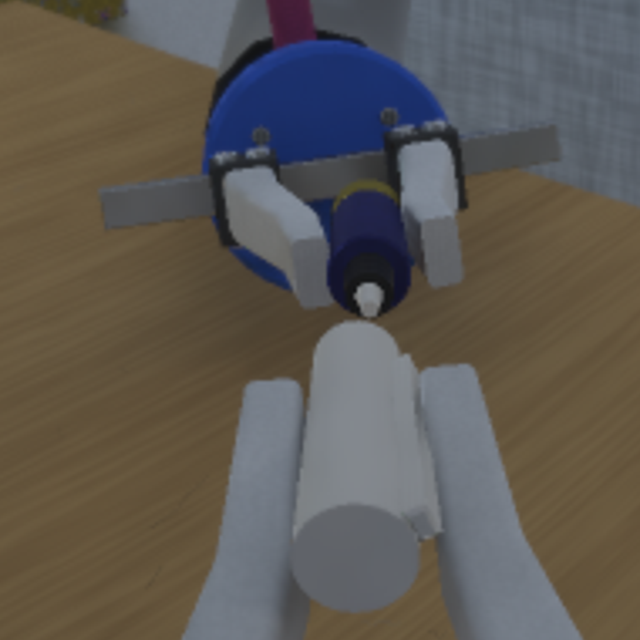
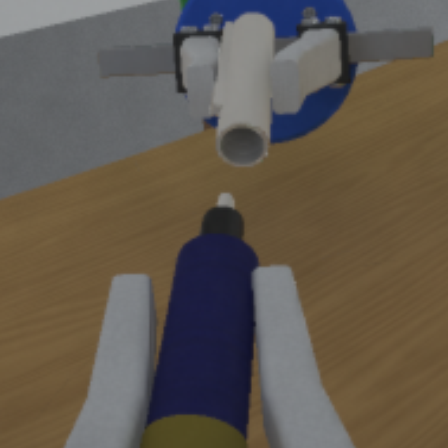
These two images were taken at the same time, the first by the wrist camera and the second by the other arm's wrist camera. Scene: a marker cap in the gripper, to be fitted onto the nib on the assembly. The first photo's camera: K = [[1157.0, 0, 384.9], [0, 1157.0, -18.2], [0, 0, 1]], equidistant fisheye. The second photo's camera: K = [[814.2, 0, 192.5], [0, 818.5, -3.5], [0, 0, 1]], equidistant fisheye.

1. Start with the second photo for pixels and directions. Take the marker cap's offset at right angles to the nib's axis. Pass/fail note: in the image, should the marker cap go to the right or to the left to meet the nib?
To the left
